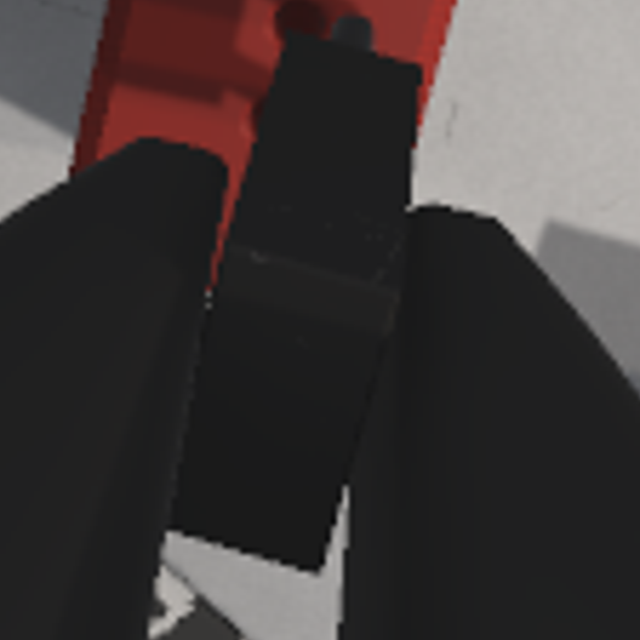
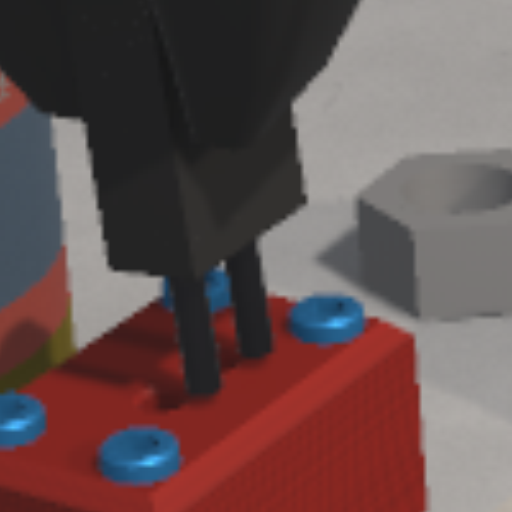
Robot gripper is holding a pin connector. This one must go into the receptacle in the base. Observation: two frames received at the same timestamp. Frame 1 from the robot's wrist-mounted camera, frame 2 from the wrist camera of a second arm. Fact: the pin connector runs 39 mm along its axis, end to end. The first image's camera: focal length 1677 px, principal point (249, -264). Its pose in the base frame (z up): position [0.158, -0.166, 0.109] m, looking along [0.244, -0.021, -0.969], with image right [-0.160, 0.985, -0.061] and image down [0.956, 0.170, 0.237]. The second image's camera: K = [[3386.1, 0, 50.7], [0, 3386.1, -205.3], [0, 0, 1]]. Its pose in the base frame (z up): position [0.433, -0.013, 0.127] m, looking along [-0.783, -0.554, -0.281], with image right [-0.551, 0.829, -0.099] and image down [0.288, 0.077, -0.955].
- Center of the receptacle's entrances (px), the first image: (285, 75)
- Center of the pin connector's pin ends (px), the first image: (340, 82)
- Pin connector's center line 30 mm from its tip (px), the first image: (293, 311)
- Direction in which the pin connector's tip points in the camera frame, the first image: [0.14, -0.22, 0.97]
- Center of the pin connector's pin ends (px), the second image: (231, 369)
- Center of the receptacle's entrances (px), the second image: (188, 379)
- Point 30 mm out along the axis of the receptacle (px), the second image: (157, 56)
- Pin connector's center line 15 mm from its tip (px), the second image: (204, 207)
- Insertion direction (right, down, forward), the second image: [0.10, 0.95, 0.28]
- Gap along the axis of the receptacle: 1.3 mm
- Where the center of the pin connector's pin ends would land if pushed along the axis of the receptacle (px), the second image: (232, 383)
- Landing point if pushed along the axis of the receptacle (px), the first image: (340, 75)
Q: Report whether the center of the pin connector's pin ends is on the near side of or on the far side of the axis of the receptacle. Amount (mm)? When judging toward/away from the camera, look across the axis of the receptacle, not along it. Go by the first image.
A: Near side, 0.3 mm
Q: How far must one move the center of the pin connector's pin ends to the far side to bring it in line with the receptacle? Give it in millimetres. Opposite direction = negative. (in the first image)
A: 0.3
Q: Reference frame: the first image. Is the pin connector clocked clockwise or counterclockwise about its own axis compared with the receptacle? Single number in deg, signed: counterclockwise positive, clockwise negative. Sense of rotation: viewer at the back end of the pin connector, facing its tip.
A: 0
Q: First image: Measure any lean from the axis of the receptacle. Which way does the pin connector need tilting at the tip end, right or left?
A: Left
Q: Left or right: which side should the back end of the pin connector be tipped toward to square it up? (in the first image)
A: Right
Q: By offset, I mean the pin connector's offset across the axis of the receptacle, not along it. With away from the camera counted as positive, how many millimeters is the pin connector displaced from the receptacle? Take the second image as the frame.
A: -1.5 mm
